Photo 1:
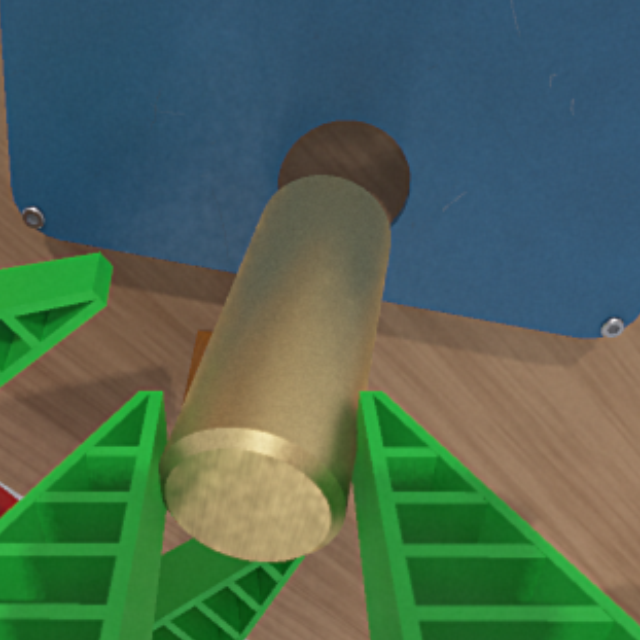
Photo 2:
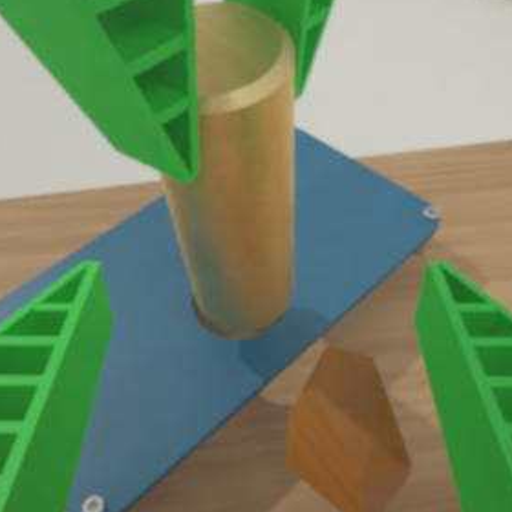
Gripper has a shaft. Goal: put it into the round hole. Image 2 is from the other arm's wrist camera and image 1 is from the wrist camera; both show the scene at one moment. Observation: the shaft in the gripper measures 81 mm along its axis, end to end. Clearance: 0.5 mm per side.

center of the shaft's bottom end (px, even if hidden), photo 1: (325, 234)
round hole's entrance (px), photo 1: (343, 188)
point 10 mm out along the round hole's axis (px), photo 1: (343, 208)
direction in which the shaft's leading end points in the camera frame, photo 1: [0.21, -0.70, 0.68]
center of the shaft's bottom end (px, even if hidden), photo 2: (244, 290)
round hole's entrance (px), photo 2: (239, 300)
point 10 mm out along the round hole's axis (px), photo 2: (237, 279)
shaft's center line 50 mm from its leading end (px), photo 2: (227, 170)
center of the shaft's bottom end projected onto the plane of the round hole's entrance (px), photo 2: (245, 315)
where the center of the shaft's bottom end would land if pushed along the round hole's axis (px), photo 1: (326, 209)
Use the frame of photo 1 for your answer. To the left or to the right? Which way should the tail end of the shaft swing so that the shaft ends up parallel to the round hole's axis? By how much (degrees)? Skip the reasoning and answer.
right, 7 degrees
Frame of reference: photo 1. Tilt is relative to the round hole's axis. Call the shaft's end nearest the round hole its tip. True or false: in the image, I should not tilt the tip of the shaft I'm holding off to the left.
False
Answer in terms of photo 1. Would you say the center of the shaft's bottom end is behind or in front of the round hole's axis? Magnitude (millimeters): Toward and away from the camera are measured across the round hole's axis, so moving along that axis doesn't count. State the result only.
behind, 5.1 mm
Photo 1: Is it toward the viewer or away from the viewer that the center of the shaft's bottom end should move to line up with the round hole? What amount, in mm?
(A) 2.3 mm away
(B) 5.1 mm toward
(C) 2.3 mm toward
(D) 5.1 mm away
B
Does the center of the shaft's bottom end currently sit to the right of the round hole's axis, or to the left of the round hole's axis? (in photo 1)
left
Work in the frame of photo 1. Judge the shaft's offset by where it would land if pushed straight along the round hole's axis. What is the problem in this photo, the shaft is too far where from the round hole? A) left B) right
A
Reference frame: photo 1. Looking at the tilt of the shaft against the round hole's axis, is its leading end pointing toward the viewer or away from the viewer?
toward
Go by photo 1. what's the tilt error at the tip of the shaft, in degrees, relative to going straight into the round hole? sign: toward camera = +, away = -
+2°
